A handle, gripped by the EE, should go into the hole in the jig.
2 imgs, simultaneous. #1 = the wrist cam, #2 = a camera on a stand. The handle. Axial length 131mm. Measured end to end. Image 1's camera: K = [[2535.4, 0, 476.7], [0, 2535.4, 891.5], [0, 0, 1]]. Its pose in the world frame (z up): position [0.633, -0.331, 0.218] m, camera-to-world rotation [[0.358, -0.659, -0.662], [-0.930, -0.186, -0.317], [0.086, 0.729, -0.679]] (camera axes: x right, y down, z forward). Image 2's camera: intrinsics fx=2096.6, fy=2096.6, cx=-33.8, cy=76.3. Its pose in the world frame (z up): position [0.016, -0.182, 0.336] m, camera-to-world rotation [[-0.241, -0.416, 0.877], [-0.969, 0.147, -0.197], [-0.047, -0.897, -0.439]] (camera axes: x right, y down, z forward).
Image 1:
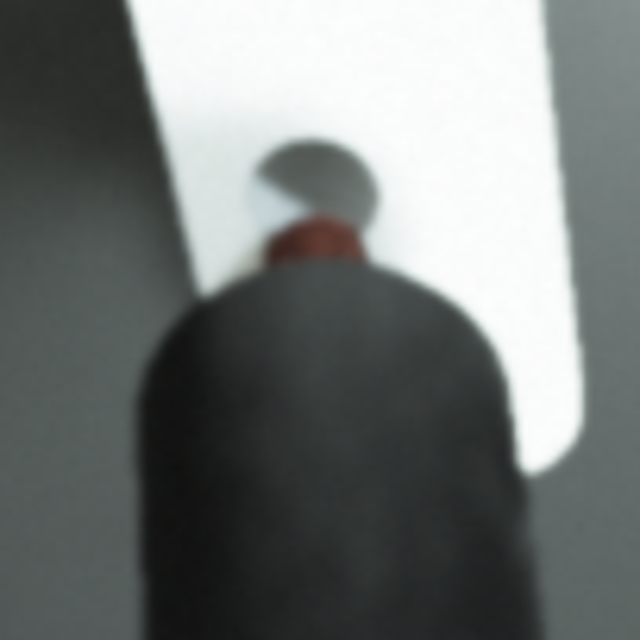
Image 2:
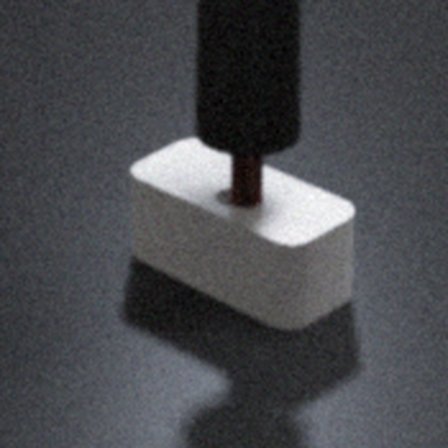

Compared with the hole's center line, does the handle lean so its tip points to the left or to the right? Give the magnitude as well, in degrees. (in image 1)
0°
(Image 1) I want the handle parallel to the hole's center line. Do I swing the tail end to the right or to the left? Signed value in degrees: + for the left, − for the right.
0
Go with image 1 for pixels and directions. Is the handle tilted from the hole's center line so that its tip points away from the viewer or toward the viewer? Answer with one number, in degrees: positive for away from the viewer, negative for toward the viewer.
0
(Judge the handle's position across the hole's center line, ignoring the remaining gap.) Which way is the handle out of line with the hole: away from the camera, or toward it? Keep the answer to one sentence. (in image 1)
It is out of line away from the camera.
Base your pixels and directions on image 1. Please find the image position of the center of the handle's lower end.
[315, 261]
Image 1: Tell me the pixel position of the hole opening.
[313, 197]
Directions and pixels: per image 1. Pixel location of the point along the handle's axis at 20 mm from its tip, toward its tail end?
[326, 401]
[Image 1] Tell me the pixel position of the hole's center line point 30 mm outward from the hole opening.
[330, 410]
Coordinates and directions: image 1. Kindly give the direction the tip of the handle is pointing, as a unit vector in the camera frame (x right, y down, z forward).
[-0.09, -0.73, 0.68]
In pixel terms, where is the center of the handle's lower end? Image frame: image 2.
[246, 201]
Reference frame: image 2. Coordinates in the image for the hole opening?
[233, 196]
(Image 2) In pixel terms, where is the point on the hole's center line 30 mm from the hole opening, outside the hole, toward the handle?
[234, 106]
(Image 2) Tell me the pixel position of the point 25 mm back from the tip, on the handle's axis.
[247, 125]
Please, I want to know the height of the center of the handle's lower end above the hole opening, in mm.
0.9 mm
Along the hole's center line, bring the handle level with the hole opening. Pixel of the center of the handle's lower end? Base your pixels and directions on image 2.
[246, 204]
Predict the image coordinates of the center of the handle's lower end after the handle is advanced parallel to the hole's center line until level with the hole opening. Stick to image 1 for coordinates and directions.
[314, 255]
